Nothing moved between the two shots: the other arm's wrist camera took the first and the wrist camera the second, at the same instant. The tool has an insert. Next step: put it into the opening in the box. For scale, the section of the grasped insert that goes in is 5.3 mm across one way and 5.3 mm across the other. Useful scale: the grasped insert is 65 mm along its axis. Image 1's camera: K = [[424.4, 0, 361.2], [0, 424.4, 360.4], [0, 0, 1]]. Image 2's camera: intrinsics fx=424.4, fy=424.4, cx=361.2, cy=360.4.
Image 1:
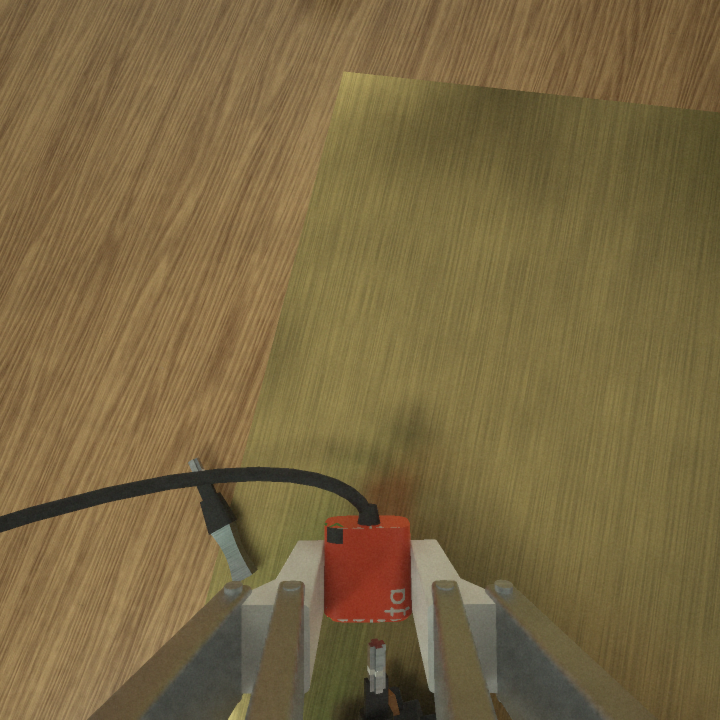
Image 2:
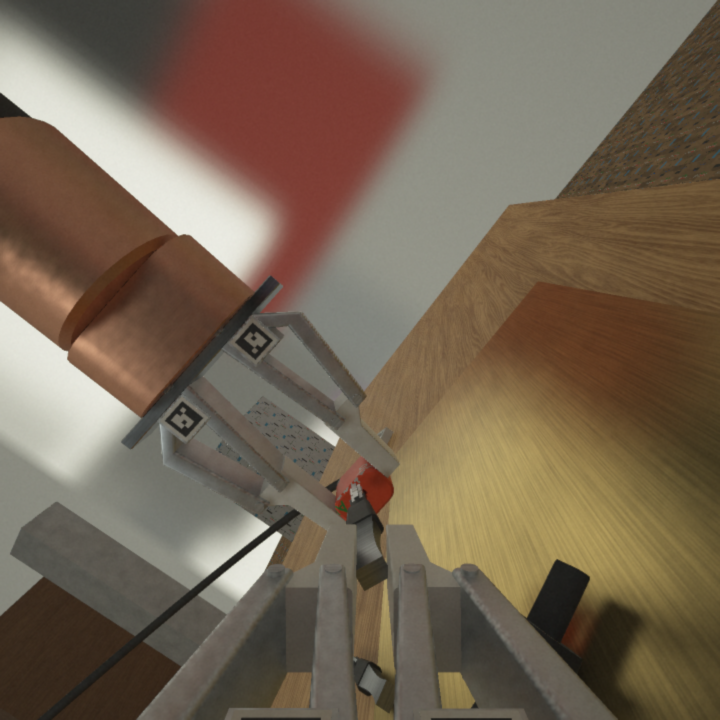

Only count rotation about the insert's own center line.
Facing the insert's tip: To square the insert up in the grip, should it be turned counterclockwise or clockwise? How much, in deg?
counterclockwise, 27°
